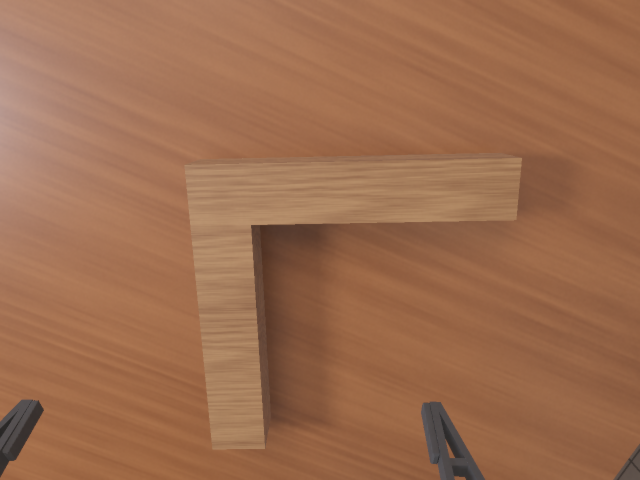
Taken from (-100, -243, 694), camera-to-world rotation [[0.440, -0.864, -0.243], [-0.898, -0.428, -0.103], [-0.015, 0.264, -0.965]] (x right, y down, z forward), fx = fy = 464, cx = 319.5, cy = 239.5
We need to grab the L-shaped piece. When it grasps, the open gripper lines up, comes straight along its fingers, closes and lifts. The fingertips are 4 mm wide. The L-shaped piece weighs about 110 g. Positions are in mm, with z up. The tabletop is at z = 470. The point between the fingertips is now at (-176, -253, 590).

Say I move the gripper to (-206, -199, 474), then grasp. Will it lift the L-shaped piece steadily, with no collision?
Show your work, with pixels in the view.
Open fingertips: (56, 269) and (250, 270)
Their height above the table: 4 mm
Way in: a finger hits the L-shaped piece at (252, 304).
Answer: No
